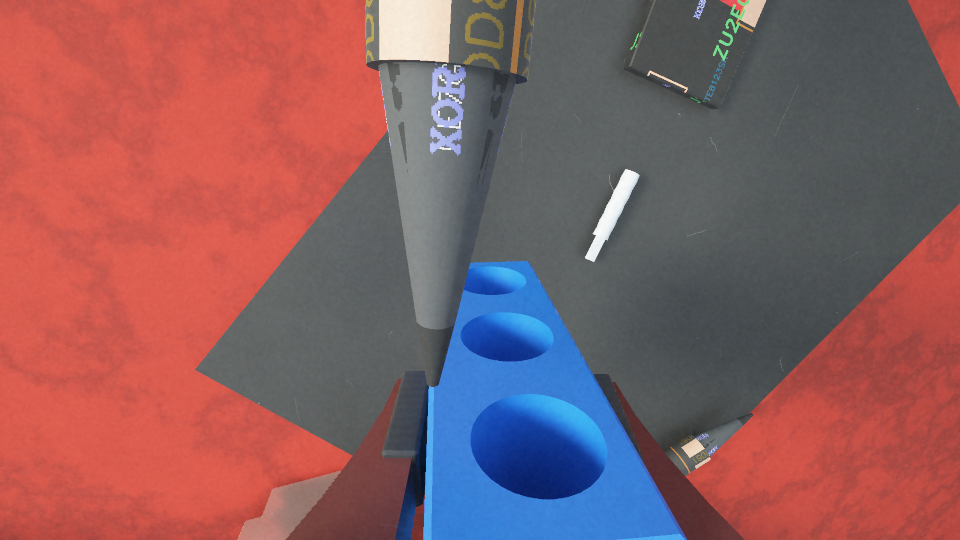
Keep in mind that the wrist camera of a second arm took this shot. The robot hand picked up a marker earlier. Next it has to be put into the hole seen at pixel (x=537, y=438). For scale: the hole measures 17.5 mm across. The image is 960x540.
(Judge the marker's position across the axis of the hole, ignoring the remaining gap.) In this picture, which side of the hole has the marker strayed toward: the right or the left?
It has strayed toward the left.

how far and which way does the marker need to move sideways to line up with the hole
13.6 mm right

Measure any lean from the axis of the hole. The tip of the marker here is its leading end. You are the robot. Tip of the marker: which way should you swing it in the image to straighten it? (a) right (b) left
a

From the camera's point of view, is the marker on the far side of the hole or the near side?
The far side

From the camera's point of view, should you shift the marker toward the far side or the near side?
The near side

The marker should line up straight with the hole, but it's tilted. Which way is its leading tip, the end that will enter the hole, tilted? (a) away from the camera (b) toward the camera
b

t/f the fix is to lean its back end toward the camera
true
